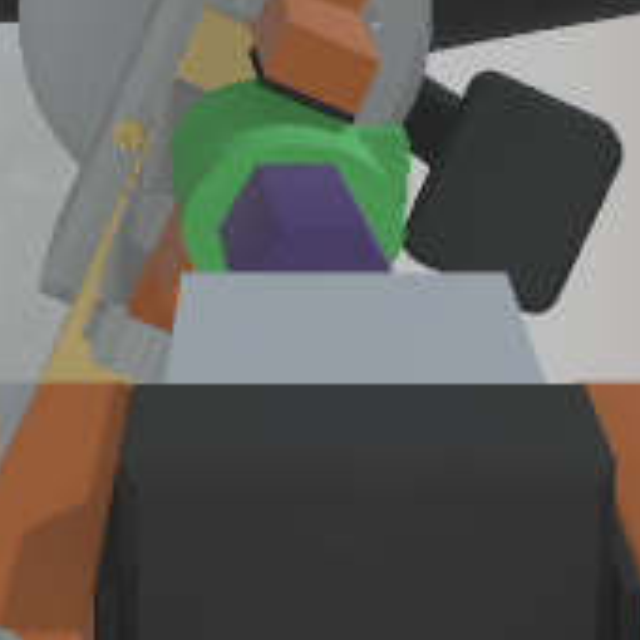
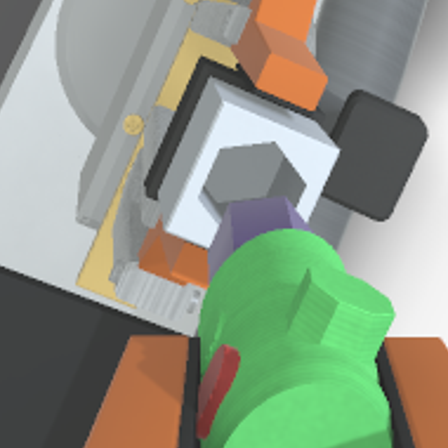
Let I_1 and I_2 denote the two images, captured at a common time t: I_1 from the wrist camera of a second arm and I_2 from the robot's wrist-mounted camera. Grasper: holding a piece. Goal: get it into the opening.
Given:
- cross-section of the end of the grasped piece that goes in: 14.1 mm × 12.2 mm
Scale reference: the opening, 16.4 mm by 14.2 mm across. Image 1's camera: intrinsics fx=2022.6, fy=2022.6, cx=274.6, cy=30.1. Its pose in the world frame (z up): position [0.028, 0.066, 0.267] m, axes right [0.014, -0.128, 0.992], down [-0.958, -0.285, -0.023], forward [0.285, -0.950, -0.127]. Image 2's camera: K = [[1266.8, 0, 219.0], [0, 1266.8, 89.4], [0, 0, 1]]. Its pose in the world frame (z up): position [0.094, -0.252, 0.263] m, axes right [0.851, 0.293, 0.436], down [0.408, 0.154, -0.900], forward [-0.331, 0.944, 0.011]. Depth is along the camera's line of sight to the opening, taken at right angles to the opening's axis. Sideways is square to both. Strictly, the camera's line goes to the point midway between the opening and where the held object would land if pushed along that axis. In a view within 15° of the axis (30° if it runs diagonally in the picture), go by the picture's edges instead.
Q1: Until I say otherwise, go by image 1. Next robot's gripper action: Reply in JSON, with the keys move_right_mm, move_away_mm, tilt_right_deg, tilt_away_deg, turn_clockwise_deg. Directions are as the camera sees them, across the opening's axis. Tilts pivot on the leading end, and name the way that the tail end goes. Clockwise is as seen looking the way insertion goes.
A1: {"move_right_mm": 0.9, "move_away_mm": -1.4, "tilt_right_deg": 5, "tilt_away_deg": -1, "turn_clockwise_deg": 1}
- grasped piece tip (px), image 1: (322, 301)
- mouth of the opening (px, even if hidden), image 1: (342, 407)
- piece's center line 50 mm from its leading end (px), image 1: (268, 160)
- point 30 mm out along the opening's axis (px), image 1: (330, 270)
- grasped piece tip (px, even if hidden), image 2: (262, 242)
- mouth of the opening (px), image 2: (252, 191)
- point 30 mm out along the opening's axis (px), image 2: (279, 249)
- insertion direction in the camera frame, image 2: [-0.09, -0.16, 0.98]
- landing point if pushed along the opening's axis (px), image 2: (241, 192)
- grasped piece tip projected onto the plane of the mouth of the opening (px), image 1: (331, 428)
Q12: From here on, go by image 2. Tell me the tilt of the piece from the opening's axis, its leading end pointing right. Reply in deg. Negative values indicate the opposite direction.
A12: 5
